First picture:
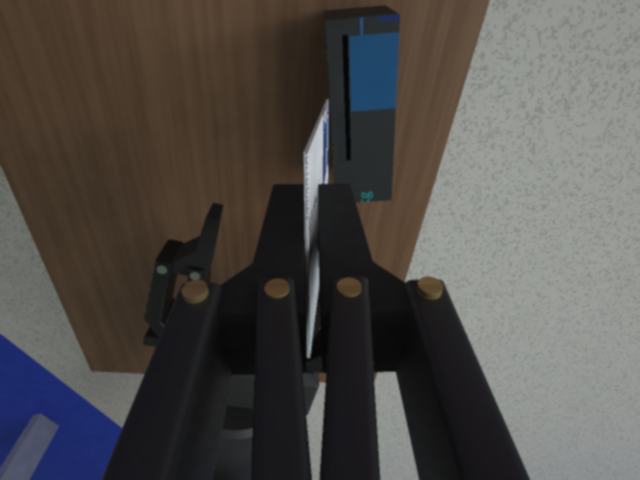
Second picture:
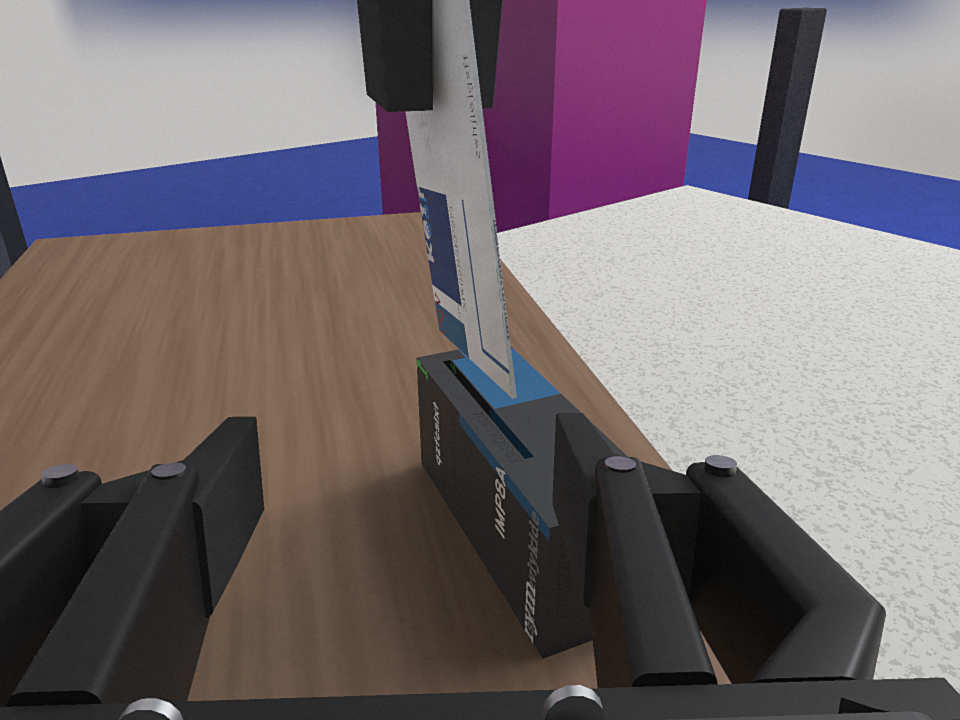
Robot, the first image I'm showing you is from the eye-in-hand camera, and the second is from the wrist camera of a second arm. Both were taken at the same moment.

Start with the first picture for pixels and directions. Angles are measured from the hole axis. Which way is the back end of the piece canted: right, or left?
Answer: It's canted left.

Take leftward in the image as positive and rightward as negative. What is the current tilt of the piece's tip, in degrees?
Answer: -3.0°

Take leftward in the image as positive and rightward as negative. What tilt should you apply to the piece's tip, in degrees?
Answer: 3.0°

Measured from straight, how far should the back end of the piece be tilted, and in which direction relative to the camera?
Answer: 9.9°, away from the camera

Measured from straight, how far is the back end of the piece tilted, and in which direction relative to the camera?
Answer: 9.9°, toward the camera

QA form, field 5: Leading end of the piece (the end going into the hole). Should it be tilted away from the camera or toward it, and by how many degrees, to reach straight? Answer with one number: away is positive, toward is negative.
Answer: -9.9°

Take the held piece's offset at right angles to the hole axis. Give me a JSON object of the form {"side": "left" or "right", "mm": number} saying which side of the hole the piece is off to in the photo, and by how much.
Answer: {"side": "left", "mm": 11.9}

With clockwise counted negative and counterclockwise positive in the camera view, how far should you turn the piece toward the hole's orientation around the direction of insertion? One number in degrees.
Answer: +4.2°

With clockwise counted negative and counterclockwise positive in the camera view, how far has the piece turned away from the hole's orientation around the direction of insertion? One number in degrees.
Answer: -4.2°

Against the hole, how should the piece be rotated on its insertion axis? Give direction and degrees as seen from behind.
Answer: Anticlockwise 4.2°

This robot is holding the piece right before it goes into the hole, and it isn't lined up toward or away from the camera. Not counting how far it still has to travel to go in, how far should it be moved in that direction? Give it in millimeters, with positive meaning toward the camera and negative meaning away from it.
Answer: +17.5 mm
